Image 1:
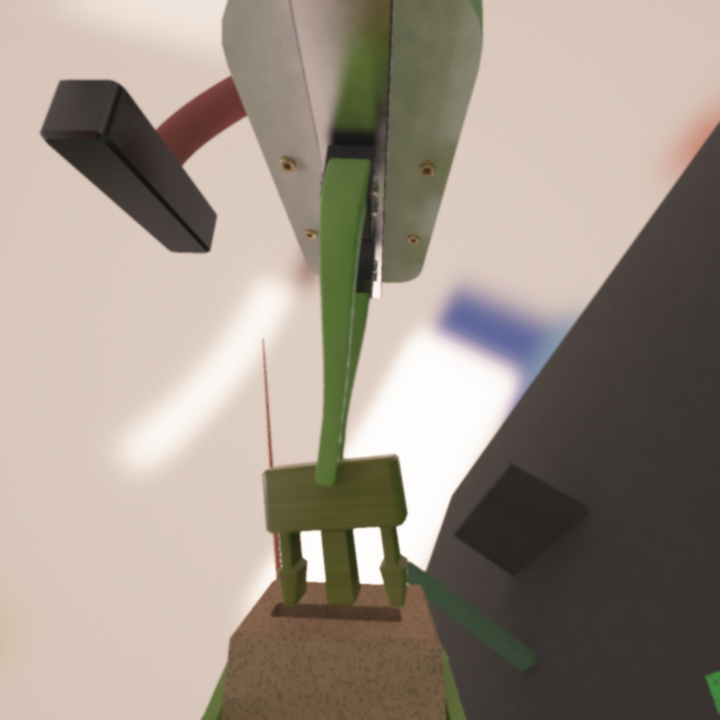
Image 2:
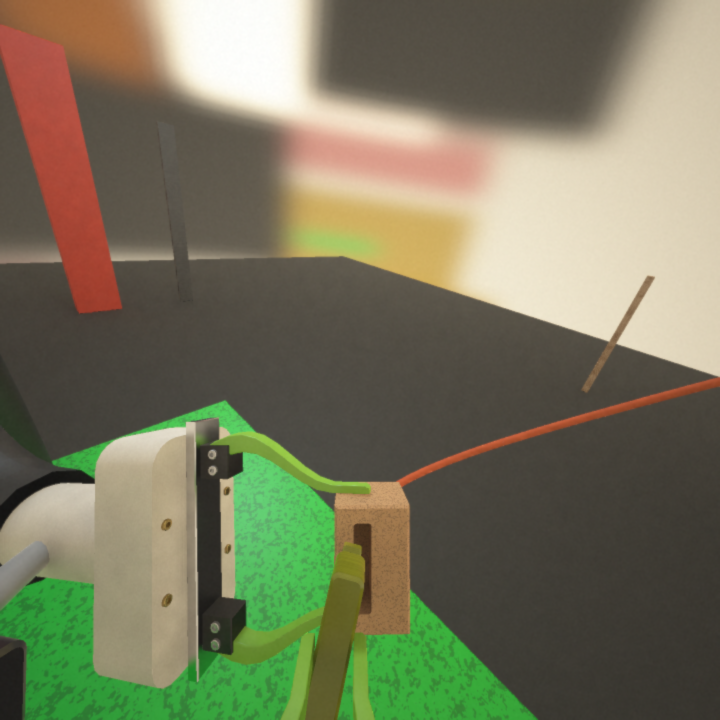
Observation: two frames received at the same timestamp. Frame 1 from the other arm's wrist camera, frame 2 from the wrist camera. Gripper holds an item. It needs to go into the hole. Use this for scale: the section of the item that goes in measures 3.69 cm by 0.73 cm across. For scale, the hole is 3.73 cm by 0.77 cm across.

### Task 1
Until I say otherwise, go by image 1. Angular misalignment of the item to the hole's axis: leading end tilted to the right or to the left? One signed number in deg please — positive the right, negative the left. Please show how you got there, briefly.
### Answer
Leading end at [345, 598]
20 mm back along its center line: [336, 519]
If it were straight, that would be at [346, 517]
The difference has a component of 10.8 px to the left
At about 3.5 px/mm, that's 10.8 / 3.5 = 3.1 mm
Its back end leans asin(3.1 / 20) = 9° that way, so its leading end points to the right
Answer: 9
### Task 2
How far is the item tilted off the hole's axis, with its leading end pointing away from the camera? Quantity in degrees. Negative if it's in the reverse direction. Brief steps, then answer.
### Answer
Leading end at [345, 598]
20 mm back along its center line: [336, 519]
If it were straight, that would be at [346, 517]
The difference has a component of 0.9 px nearer to the camera
At about 0.86 px/mm, that's 0.9 / 0.86 = 1.0 mm
Its back end leans asin(1.0 / 20) = 3° that way, so its leading end points further from the camera
Answer: 3
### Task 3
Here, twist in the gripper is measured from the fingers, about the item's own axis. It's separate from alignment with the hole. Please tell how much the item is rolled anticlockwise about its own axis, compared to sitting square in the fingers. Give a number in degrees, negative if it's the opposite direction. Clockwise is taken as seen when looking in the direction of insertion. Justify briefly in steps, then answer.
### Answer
Across its leading end, its midline runs from [289, 598] to [405, 598]
Square in the fingers, that would run from [284, 606] to [405, 590]
So it's rolled about 13° clockwise
Answer: -13
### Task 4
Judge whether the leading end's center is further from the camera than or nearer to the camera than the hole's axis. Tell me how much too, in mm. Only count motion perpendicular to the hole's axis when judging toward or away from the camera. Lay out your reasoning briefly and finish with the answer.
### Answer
Image 1: leading end at [345, 598], hole at [336, 611]
Image 2: leading end at [343, 587], hole at [362, 568]
Let g be the gap along the axis, d the offset away from image 1's camera, and s the offset to the right in image 1
s ≈ 2.3 mm
In image 1 it looks 2.9 mm out along the axis: 0.91 g + 0.42 d = 2.9
In image 2 it looks -7.9 mm across the axis (right is positive): 1.0 d + 0.03 s = -7.9
Solving: g = 6.9 mm, d = -8.0 mm
Answer: 8.0 mm nearer
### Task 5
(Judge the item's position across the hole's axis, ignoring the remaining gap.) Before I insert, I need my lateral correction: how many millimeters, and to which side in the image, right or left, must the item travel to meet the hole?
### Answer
2.3 mm, left
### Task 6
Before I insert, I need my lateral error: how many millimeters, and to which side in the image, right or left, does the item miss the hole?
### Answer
2.3 mm, right
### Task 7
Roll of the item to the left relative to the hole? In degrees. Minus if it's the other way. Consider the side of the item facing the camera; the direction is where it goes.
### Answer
13
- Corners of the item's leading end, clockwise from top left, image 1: [295, 590], [407, 590], [403, 607], [283, 605]
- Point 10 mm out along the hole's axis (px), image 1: [337, 572]
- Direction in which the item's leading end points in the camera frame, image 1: [0.14, 0.97, -0.19]
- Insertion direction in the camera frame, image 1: [-0.01, 0.97, -0.26]
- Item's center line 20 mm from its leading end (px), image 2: [338, 619]
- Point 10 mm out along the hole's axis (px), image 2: [363, 584]
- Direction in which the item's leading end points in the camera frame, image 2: [0.04, 0.20, 0.98]
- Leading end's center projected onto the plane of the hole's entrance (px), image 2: [344, 576]
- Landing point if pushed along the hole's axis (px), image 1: [344, 628]
